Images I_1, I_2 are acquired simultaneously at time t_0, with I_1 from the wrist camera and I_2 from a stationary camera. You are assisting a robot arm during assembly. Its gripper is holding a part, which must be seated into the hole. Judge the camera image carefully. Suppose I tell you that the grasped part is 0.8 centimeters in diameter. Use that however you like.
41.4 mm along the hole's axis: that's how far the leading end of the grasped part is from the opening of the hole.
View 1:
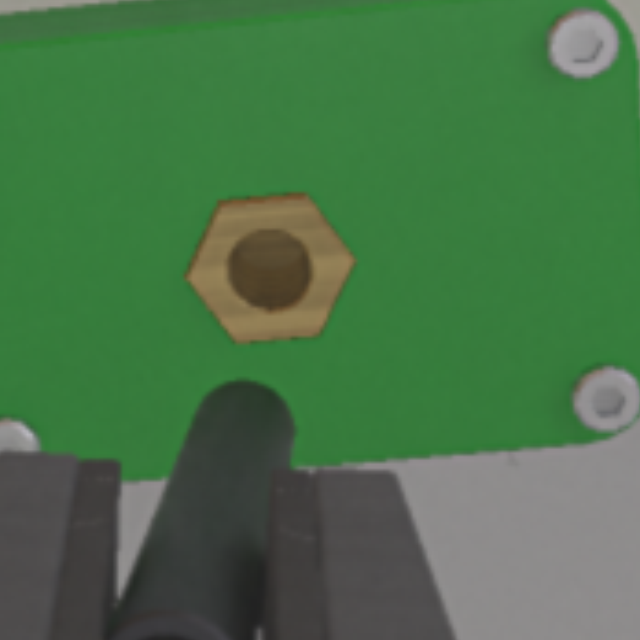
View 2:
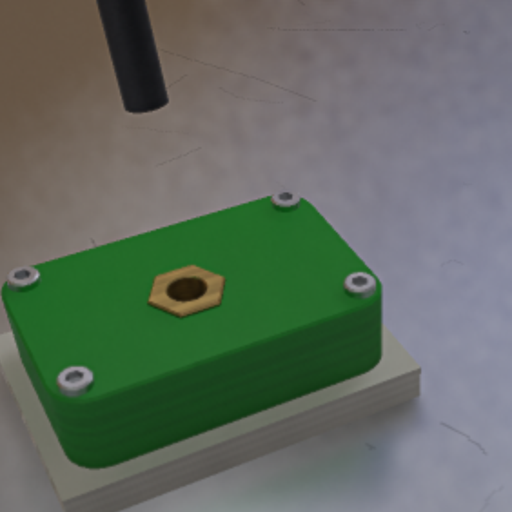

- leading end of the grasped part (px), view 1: (243, 430)
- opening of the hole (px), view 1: (269, 271)
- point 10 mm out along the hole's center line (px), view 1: (268, 305)
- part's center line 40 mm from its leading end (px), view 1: (191, 610)
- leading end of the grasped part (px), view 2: (146, 104)
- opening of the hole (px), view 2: (186, 288)
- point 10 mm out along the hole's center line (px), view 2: (180, 248)
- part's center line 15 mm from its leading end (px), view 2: (125, 19)
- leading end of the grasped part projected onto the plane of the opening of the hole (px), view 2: (177, 288)
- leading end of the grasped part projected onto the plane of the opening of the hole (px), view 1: (252, 264)
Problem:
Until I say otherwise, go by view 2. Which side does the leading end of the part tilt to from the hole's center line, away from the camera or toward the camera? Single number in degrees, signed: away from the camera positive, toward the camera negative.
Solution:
-7.9
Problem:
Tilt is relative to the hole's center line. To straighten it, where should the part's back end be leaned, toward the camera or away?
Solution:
It should be leaned toward the camera.
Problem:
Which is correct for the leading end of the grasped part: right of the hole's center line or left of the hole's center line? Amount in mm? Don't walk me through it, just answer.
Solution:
left, 1.8 mm
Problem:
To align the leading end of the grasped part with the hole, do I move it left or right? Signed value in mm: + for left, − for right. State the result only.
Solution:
-1.8
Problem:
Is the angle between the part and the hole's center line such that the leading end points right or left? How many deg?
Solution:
right, 4.4°
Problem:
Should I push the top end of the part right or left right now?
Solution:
Right
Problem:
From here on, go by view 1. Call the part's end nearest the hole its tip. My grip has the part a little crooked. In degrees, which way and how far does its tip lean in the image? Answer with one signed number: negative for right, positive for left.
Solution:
-3.3°
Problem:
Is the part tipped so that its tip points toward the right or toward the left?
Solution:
Its tip points toward the right.
